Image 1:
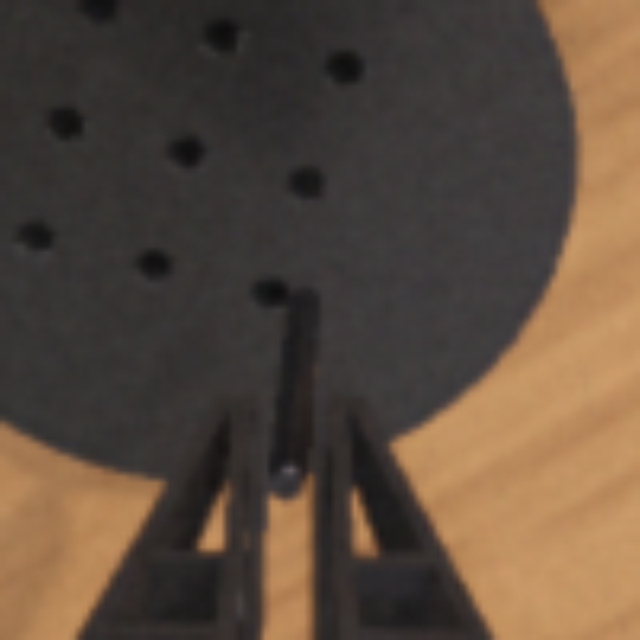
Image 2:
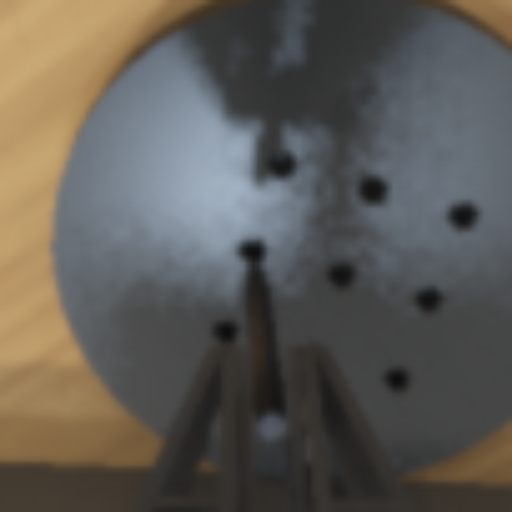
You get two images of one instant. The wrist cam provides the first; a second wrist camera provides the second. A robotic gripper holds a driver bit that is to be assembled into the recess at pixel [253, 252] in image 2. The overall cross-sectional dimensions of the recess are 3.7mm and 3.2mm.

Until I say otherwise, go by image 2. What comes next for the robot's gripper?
Swing the driver bit's back end 4.4° left, pivoting on its leading end. Turn it 15.3° clockwise, as seen from its back end. Move the driver bit 4.2 mm away from the camera. Then guide it straight in.
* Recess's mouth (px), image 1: (306, 186)
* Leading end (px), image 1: (305, 301)
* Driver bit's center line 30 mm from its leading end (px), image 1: (286, 477)
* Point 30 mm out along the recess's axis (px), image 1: (317, 343)
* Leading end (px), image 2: (255, 276)
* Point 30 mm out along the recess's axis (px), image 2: (246, 371)
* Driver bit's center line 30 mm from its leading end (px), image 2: (271, 419)
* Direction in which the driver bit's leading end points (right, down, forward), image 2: [-0.01, -0.45, 0.89]
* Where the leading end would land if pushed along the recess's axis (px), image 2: (257, 222)
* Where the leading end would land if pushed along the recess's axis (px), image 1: (300, 225)
